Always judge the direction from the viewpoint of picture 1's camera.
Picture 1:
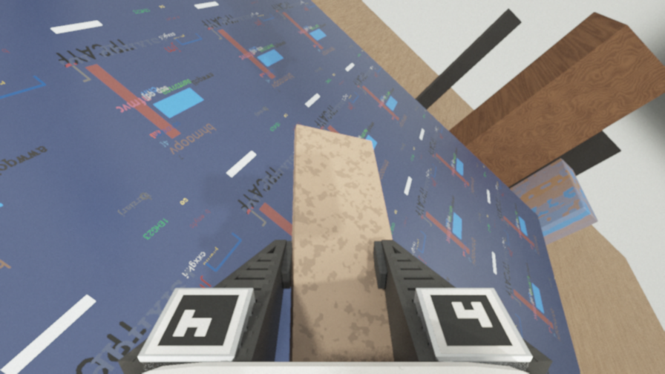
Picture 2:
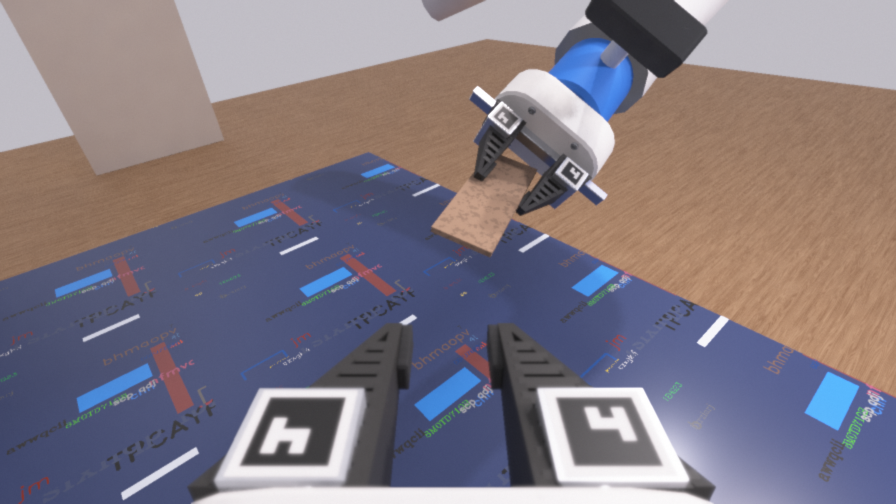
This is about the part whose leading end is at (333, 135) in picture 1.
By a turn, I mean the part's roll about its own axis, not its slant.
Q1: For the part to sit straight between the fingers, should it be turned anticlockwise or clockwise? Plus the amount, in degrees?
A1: anticlockwise, 18°
